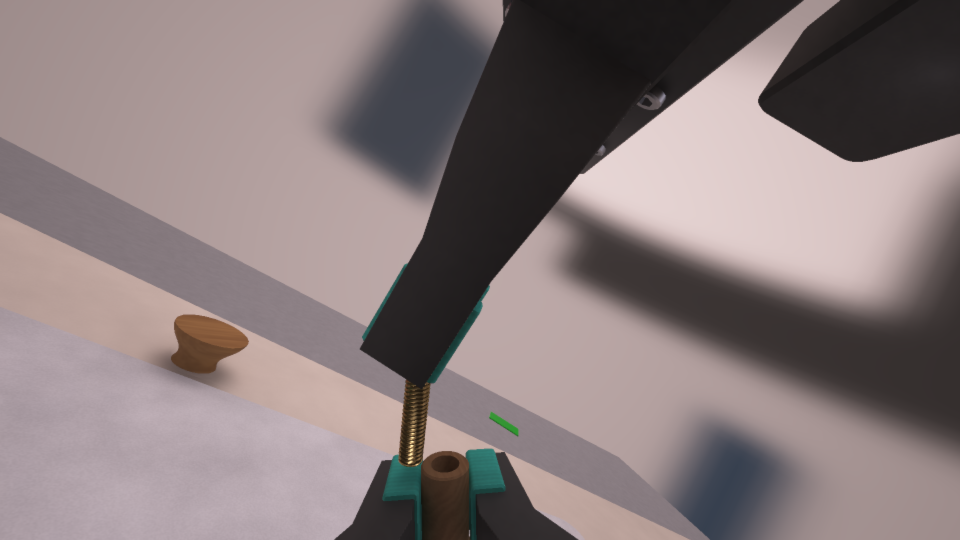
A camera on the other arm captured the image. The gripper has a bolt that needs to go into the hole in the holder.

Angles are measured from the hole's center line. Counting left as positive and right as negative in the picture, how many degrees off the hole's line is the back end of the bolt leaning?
-6°

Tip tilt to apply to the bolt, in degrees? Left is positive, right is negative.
-6°

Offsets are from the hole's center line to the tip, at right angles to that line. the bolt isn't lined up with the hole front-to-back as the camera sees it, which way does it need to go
forward, toward the camera

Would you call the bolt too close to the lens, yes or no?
No
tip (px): (410, 459)
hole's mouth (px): (445, 463)
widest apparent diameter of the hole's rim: 28 px
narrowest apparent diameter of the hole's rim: 17 px
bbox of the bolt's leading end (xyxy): [398, 452, 422, 467]
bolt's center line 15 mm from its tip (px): (416, 400)
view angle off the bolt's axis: 54 deg
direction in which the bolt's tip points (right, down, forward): [-0.11, 0.98, 0.13]
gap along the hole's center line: 0.5 mm
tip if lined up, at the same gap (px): (445, 461)
